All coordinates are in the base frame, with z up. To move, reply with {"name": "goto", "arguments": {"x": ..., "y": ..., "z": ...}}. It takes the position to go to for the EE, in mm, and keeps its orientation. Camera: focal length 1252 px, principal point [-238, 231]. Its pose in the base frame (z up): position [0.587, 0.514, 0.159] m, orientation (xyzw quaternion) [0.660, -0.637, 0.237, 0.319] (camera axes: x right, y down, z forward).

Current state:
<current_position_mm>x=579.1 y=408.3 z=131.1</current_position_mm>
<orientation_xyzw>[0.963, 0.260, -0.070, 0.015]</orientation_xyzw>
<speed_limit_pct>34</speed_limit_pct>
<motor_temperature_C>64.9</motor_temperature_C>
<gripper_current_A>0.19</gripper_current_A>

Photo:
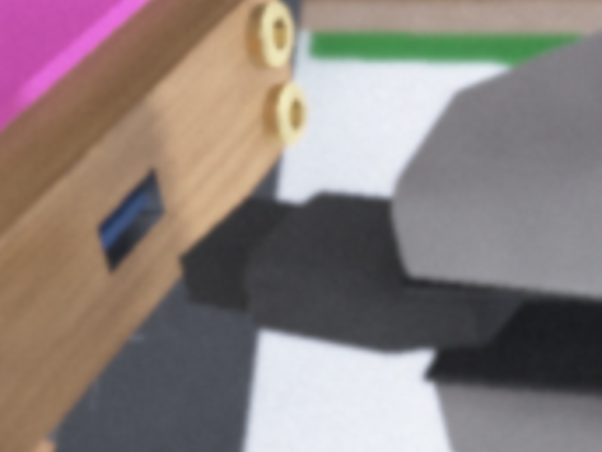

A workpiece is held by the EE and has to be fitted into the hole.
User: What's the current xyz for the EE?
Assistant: x=579.1 y=408.3 z=131.1

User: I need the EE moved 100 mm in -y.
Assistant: {"name": "goto", "arguments": {"x": 579.1, "y": 308.3, "z": 131.1}}

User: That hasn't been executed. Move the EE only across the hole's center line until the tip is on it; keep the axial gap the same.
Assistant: {"name": "goto", "arguments": {"x": 581.3, "y": 409.8, "z": 130.9}}
